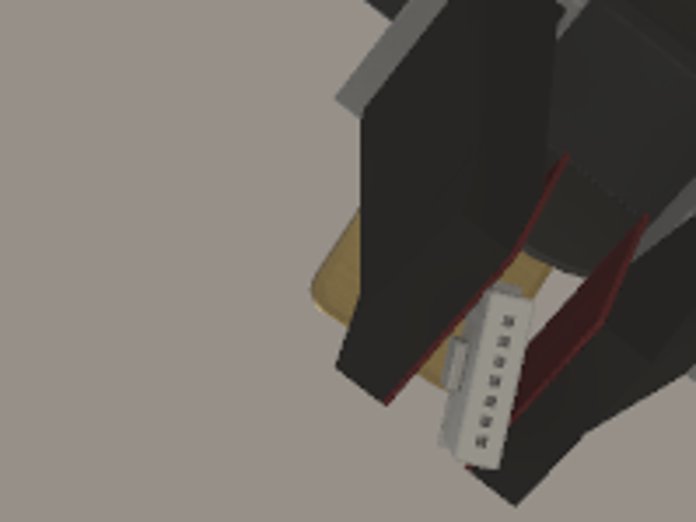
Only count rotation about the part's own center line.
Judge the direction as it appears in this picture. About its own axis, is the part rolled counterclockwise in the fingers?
Yes
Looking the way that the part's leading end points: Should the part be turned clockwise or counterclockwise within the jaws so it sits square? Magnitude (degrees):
25° counterclockwise
